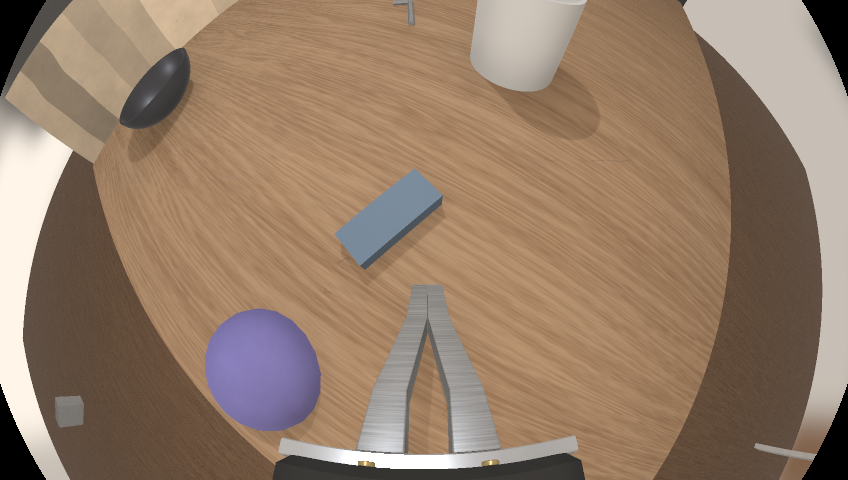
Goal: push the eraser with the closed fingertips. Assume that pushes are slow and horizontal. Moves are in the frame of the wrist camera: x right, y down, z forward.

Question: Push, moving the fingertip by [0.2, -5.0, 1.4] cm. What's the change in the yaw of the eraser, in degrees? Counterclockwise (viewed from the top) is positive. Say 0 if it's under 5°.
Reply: 21

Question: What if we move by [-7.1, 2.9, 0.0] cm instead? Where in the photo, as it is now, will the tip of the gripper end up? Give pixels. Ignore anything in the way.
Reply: [294, 342]

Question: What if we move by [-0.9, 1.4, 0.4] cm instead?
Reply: [408, 318]
